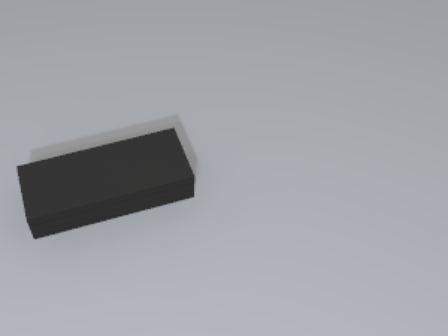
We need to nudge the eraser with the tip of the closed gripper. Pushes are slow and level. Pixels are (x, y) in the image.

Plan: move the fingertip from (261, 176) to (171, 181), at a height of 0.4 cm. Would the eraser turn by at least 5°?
No
